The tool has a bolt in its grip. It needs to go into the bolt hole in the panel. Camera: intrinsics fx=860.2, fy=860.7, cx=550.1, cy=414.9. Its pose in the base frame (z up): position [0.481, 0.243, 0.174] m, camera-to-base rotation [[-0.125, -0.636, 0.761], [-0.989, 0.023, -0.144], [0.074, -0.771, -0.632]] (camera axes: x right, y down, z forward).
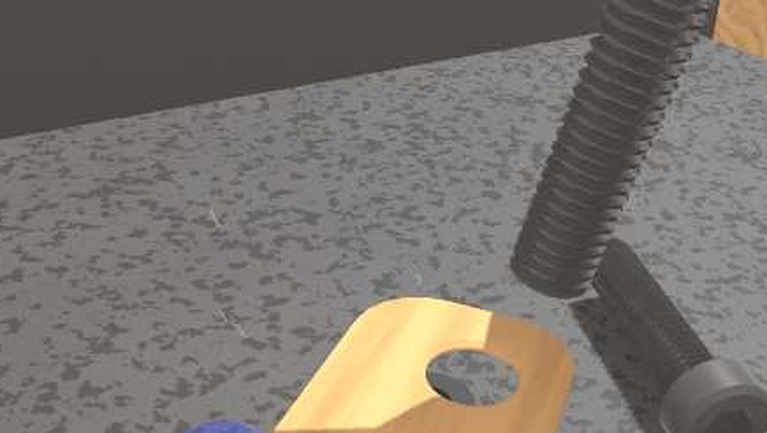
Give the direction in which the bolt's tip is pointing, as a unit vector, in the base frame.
[0.05, 0.26, -0.96]

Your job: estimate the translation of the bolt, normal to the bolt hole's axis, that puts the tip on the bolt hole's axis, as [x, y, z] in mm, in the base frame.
[-25.7, 18.0, 0.7]

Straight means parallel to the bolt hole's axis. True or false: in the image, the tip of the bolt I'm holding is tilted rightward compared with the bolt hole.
False

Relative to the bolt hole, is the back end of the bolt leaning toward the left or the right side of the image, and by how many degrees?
Toward the right side, 11 degrees

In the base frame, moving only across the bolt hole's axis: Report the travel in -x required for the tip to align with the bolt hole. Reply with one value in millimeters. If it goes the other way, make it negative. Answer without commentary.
25.7

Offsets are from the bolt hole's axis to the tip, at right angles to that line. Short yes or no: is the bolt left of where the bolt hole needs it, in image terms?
No

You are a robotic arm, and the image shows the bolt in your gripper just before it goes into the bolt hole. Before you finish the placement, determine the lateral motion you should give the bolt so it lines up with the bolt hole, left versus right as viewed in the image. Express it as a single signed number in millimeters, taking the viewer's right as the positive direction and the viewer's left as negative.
-13.3 mm

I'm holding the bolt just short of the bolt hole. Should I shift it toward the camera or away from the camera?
I should shift it toward the camera.

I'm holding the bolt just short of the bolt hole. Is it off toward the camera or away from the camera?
It's off away from the camera.

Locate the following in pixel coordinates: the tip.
[548, 275]

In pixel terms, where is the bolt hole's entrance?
[473, 372]

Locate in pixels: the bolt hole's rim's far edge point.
[478, 345]

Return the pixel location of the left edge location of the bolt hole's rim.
[426, 365]

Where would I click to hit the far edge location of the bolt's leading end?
[550, 256]

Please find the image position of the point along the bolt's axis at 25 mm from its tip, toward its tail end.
[586, 180]

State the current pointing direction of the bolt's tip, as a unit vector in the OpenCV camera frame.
[-0.33, 0.72, 0.61]

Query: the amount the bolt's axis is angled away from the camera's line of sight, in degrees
61

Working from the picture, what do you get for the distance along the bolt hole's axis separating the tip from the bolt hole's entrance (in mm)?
9.6

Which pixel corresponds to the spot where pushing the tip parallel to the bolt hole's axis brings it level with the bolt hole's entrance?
[542, 309]

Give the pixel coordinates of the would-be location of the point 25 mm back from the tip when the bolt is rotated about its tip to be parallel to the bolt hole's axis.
[566, 175]

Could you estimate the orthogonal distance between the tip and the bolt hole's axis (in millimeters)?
31.4
